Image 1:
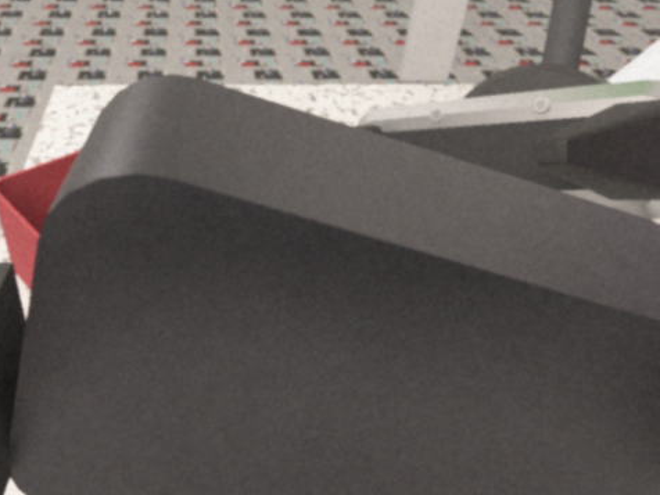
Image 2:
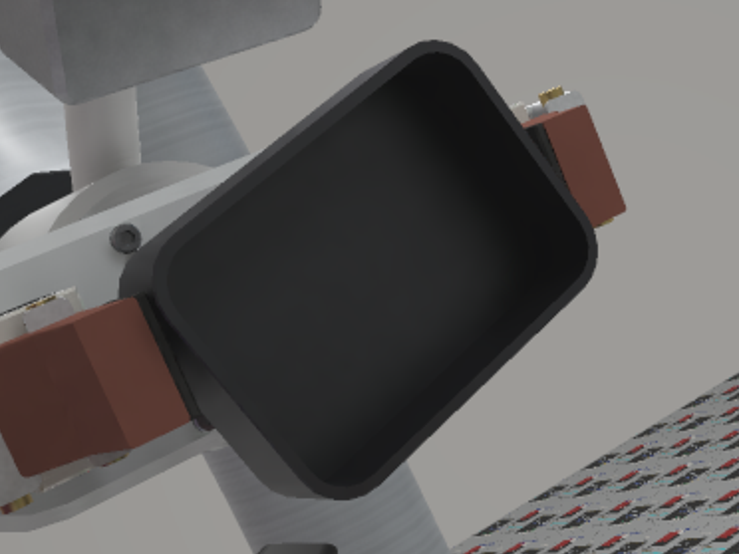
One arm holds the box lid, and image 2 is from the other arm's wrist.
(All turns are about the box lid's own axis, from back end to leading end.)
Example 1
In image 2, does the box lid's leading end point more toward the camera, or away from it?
Toward
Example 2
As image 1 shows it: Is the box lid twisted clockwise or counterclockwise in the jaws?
Clockwise
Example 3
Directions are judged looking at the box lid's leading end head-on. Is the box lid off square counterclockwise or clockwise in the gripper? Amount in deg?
16 deg counterclockwise
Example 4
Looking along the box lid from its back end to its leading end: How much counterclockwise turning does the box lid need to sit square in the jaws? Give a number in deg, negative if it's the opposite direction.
16
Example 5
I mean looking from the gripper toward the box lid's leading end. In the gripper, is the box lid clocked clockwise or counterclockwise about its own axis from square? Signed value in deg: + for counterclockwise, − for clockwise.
-16
